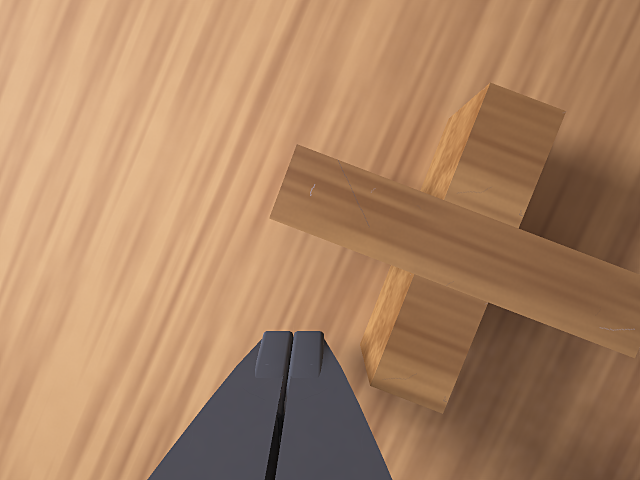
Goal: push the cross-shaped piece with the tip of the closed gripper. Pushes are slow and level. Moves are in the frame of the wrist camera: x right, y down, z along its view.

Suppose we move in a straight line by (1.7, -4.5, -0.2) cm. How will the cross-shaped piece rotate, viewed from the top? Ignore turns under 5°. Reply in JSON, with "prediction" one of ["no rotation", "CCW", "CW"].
{"prediction": "CW"}

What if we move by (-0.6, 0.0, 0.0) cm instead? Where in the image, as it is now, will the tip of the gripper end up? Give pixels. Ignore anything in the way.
(270, 344)

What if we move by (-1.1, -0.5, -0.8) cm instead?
(247, 333)

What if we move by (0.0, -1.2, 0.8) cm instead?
(296, 295)
